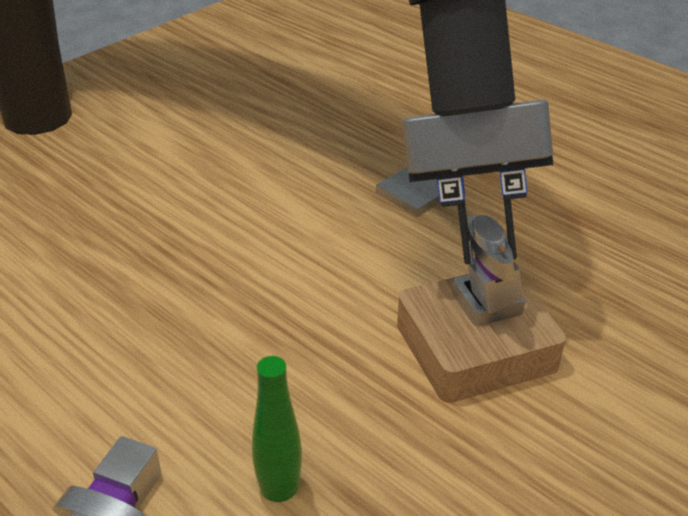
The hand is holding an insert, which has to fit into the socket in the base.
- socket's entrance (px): [489, 289]
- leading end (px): [497, 295]
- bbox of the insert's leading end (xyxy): [472, 277, 522, 314]
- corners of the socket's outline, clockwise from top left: [463, 282], [497, 273], [515, 297], [480, 306]
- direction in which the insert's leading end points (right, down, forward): [0.21, 0.71, 0.67]
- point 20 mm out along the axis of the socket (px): [492, 269]
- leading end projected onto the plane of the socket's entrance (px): [496, 300]
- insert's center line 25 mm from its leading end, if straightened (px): [501, 269]
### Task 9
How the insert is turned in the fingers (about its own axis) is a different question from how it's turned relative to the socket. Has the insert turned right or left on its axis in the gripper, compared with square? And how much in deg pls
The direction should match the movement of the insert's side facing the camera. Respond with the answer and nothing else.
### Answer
26 degrees right
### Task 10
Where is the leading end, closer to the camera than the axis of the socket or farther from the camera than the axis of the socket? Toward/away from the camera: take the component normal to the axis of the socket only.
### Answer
closer
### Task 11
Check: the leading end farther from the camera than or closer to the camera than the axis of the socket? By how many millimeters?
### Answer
10.3 mm closer
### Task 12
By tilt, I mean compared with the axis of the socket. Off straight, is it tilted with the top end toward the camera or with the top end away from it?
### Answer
Top toward
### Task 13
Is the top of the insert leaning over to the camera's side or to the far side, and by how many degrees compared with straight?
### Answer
To the camera's side, 6 degrees.
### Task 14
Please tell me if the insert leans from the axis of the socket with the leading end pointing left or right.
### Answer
right
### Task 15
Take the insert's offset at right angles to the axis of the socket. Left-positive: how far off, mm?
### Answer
-6.5 mm
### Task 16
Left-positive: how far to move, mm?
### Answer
6.5 mm
